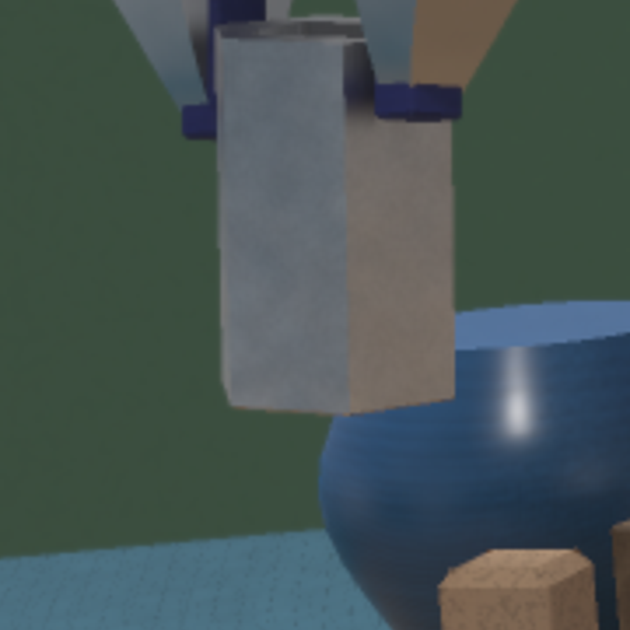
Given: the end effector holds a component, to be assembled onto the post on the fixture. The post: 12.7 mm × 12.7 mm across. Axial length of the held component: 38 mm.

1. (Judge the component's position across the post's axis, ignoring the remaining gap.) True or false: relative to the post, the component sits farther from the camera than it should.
True

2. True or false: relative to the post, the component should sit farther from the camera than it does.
False

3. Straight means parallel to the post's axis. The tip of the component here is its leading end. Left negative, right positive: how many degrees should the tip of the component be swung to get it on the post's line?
4°

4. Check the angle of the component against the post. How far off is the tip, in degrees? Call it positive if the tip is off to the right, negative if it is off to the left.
-4°

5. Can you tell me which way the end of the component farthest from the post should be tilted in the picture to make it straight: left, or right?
Left

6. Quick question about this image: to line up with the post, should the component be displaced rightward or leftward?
It should be displaced rightward.

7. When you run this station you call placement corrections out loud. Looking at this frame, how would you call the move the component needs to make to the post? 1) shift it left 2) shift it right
2

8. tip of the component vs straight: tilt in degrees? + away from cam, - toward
+3°

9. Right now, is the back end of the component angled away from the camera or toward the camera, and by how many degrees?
Toward the camera, 3 degrees

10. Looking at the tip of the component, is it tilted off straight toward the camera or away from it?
Away
